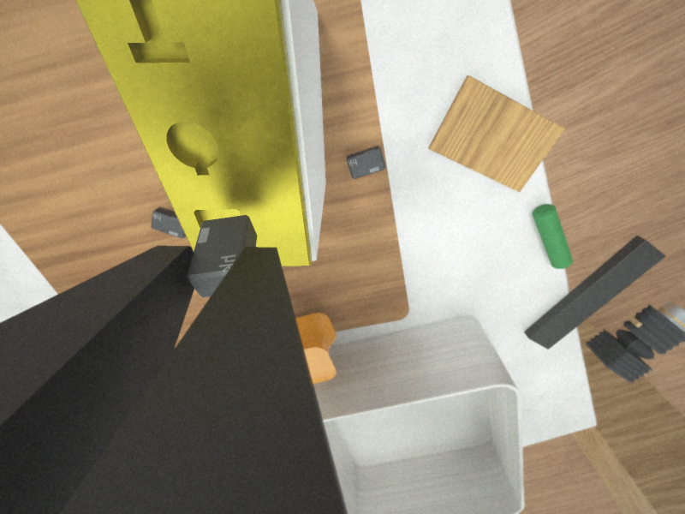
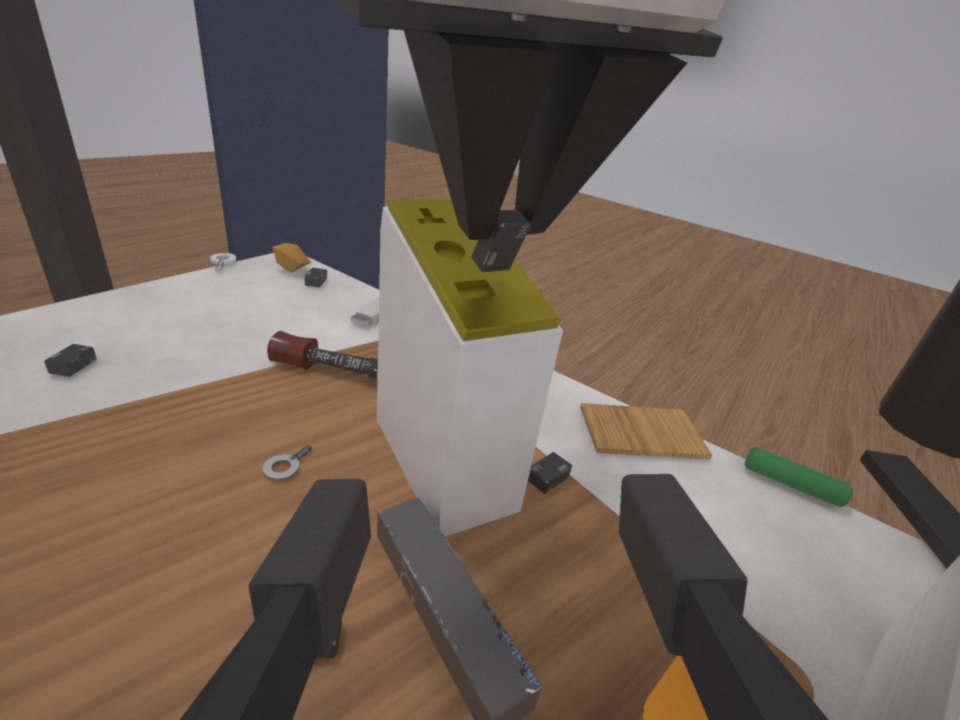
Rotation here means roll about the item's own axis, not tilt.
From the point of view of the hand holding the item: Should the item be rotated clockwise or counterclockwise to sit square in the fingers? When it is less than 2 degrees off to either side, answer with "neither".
Clockwise
